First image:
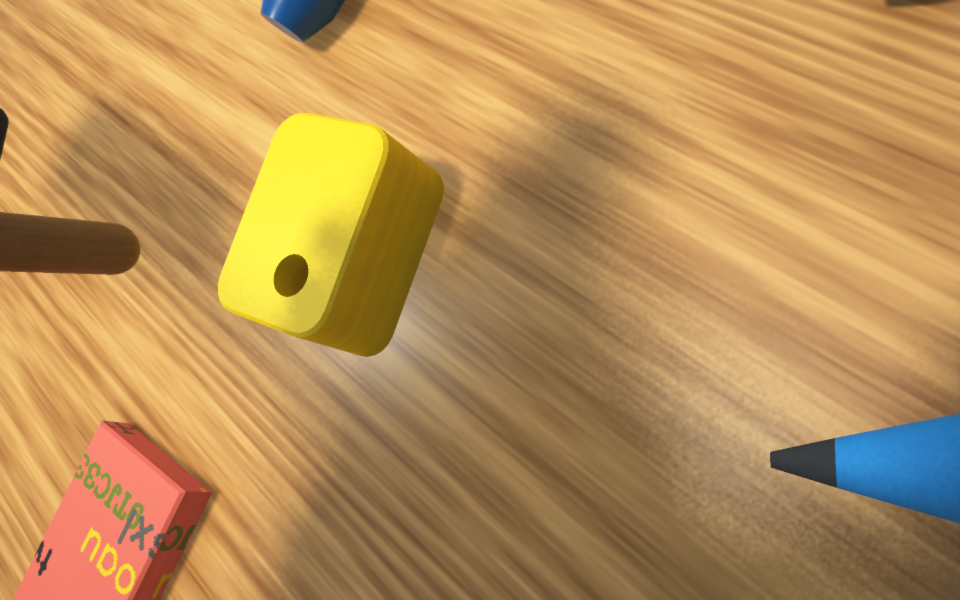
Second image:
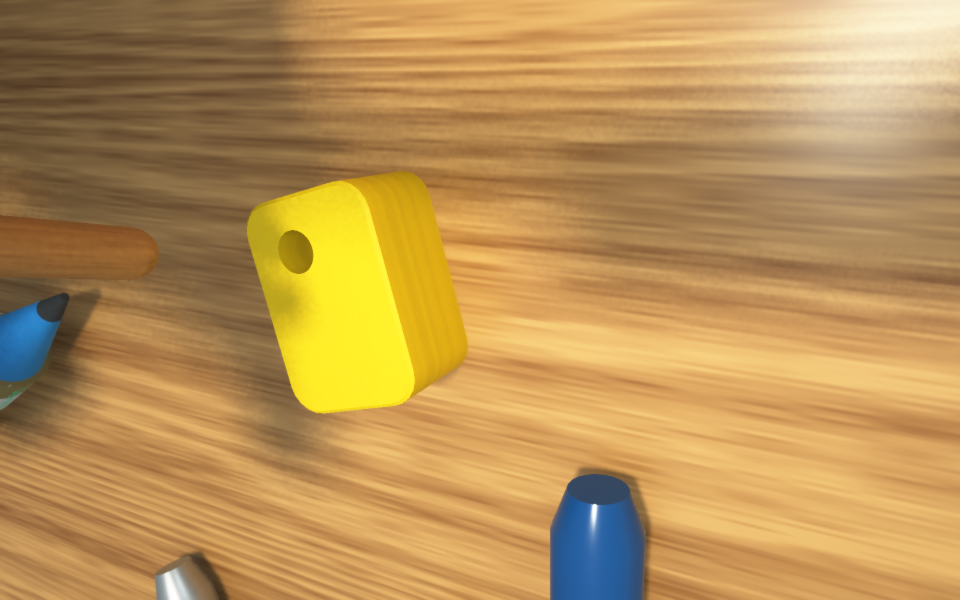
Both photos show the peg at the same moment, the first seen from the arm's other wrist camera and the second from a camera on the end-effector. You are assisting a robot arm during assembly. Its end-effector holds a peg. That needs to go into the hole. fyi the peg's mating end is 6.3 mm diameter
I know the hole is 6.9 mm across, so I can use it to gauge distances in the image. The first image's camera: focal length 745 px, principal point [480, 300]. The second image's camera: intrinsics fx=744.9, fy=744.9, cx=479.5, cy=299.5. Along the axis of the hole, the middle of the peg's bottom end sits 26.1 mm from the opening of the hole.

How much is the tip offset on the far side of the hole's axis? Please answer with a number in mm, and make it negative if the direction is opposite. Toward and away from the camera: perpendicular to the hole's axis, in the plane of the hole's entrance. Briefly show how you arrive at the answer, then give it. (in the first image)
The first image: tip at [134, 250], hole at [290, 275]
The second image: tip at [152, 255], hole at [295, 252]
Let g be the gap along the axis, d the offset away from the first image's camera, and s the offset downward in the first image
s ≈ 4.2 mm
In the first image it looks 18.7 mm out along the axis: 0.69 g + 0.72 d - 0.02 s = 18.7
In the second image it looks 16.5 mm out along the axis: 0.67 g - 0.75 d - 0.02 s = 16.5
Solving: g = 26.0 mm, d = 1.1 mm
=> 1.1
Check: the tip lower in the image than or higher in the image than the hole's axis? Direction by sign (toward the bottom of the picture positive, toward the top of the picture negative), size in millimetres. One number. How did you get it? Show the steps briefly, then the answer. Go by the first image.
Tip at [134, 250], hole at [290, 275]
Gap along the axis ≈ 26.1 mm
Pushed straight in, it lands at [276, 299]
Its miss has a component of 27.4 px toward the bottom of the picture
Scale that way ≈ 6.45 px/mm
Offset = 27.4 / 6.45 = 4.2 mm
=> 4.2
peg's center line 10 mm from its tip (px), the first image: [55, 245]
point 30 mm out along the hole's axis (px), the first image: [125, 210]
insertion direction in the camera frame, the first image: [0.44, 0.23, 0.87]
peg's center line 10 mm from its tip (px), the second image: [73, 250]
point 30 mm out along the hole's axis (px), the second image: [130, 296]
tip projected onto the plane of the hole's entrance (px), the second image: [293, 224]
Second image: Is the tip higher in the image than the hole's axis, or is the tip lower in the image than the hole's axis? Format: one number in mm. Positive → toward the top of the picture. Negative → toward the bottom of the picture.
4.2
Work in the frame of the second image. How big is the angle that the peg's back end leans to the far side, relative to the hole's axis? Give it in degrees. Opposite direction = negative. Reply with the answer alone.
1
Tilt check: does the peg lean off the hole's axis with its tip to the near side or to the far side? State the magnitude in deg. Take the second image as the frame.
near side, 1°
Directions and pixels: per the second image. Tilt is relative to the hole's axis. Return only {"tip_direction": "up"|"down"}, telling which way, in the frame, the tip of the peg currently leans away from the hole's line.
{"tip_direction": "down"}
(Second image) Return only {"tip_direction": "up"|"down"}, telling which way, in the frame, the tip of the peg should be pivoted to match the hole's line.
{"tip_direction": "up"}
